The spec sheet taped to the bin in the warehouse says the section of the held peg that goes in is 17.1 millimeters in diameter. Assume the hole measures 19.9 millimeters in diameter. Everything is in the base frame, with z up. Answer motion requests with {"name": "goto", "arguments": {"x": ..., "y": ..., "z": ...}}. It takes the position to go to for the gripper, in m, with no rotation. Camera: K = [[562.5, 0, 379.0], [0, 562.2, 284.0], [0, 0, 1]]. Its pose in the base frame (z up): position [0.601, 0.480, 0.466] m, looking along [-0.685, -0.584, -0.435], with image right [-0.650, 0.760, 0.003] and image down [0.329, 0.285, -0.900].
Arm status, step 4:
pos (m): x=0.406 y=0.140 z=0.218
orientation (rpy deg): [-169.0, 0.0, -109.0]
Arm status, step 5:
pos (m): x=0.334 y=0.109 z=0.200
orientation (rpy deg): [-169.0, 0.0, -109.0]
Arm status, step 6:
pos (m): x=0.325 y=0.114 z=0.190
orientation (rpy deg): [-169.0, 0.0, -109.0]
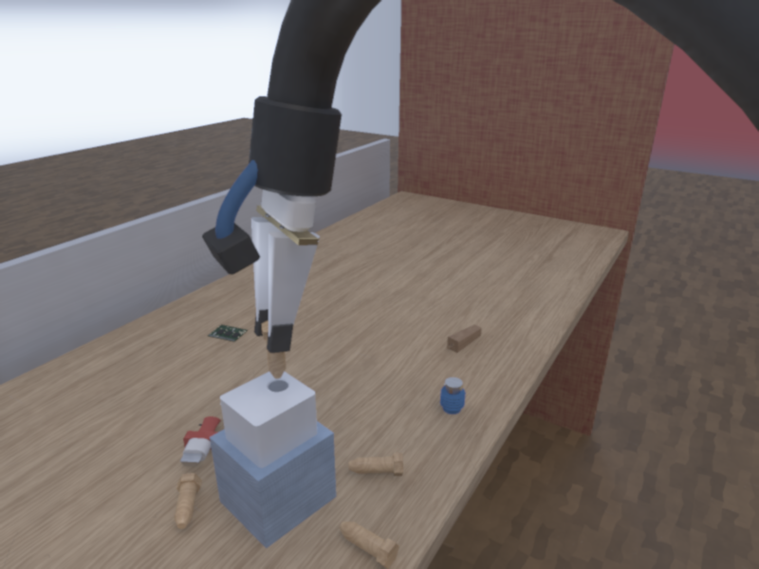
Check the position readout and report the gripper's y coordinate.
0.114 m
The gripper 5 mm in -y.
{"name": "goto", "arguments": {"x": 0.325, "y": 0.109, "z": 0.190}}
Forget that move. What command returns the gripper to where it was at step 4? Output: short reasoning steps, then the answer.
Now at x=0.325 y=0.114 z=0.190
Move by x=0.081 y=0.026 z=0.028
x: 0.325 + 0.081 = 0.406
y: 0.114 + 0.026 = 0.140
z: 0.190 + 0.028 = 0.218
Answer: {"name": "goto", "arguments": {"x": 0.406, "y": 0.140, "z": 0.218}}
